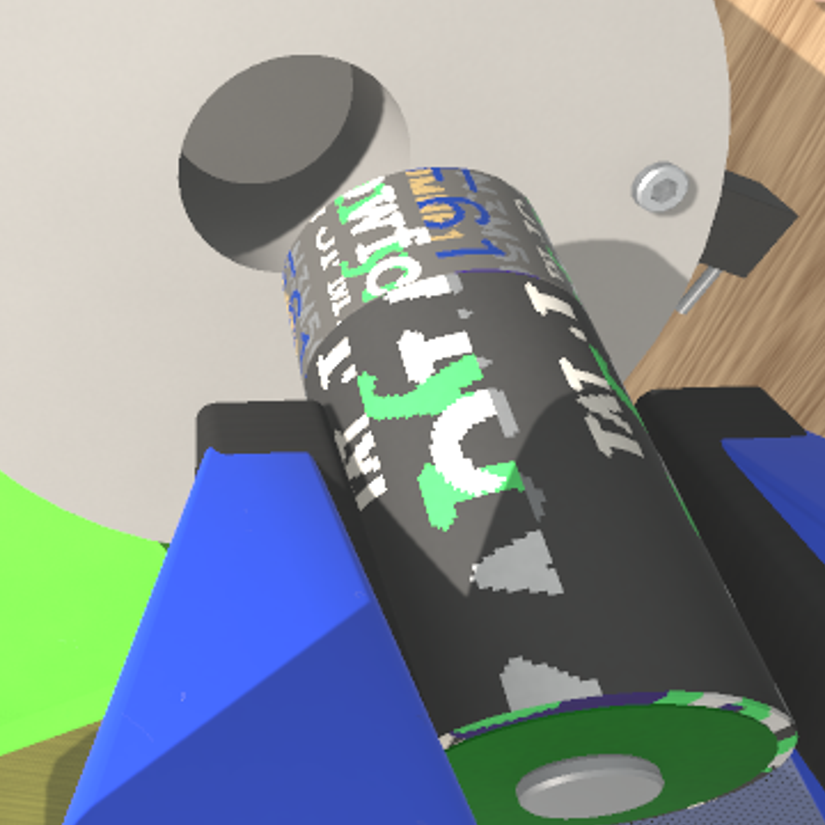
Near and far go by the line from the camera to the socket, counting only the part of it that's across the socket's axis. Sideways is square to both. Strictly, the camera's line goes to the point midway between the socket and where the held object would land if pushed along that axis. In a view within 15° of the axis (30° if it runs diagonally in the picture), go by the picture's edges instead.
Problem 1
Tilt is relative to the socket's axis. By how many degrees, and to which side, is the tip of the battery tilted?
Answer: 8° to the right
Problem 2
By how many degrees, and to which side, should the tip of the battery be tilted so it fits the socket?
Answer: 8° to the left
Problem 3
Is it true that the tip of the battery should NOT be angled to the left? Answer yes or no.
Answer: no
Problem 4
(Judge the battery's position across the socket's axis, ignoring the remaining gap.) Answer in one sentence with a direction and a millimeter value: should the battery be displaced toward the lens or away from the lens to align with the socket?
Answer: It should be displaced 9.0 mm toward the lens.
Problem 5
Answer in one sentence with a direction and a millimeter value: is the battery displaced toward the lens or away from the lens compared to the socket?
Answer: It is displaced 9.0 mm away from the lens.
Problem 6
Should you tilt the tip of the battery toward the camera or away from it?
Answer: away
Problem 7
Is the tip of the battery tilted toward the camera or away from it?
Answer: toward
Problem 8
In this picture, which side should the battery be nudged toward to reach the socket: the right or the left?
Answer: It should be nudged toward the left.
